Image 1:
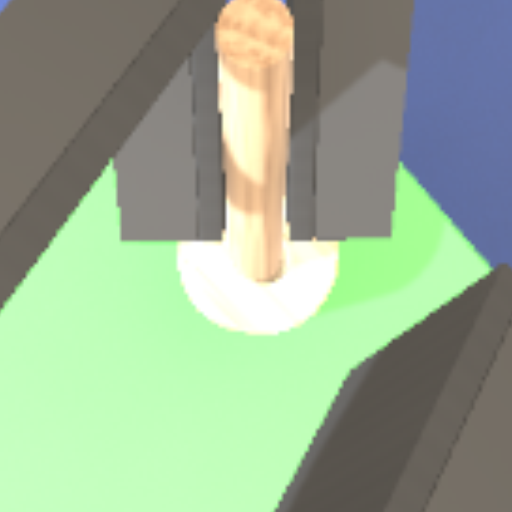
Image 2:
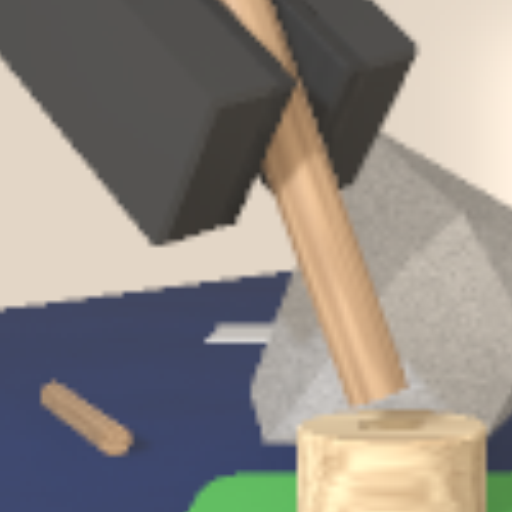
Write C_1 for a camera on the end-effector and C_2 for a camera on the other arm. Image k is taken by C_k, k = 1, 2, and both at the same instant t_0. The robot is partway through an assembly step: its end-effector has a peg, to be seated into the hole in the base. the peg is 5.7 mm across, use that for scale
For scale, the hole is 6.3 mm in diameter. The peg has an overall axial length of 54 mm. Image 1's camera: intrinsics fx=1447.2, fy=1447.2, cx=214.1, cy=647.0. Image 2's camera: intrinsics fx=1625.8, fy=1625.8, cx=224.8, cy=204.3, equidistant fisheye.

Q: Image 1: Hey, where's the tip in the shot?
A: [256, 255]

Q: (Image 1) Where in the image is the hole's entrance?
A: [265, 255]

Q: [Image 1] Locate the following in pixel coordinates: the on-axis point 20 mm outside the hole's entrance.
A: [306, 251]

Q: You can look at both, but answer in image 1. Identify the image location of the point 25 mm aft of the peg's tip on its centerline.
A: [255, 174]

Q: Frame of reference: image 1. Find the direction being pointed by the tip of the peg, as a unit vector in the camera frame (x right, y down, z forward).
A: [0.03, 0.03, 1.00]

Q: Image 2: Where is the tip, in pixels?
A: [379, 396]

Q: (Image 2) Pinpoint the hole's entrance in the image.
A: [391, 424]

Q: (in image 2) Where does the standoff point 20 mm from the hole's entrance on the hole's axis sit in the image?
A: [390, 203]

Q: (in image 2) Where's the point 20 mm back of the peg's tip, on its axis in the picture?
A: [304, 185]

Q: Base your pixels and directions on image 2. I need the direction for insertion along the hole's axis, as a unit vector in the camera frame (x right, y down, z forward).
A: [0.02, 1.00, 0.04]

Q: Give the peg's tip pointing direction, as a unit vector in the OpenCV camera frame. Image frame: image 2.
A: [0.34, 0.94, -0.05]

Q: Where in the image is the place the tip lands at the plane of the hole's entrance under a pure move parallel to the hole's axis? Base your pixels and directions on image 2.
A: [379, 427]

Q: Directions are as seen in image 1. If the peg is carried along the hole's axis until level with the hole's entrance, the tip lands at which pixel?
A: [251, 256]

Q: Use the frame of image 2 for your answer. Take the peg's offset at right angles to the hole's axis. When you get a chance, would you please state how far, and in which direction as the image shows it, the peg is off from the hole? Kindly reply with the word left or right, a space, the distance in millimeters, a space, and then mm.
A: left 1.1 mm

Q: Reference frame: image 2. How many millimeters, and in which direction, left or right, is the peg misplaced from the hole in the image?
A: 1.1 mm, left

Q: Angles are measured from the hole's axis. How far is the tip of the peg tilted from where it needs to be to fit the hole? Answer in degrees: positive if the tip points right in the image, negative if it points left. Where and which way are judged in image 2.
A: +19°

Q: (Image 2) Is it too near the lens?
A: Yes

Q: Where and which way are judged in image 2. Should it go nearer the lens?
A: No

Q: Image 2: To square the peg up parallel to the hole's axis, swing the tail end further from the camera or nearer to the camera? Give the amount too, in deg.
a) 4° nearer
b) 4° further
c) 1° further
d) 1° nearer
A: a

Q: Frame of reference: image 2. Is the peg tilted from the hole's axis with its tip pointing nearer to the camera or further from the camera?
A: nearer

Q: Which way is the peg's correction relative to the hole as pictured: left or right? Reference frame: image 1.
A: Right

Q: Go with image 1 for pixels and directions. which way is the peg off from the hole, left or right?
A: left
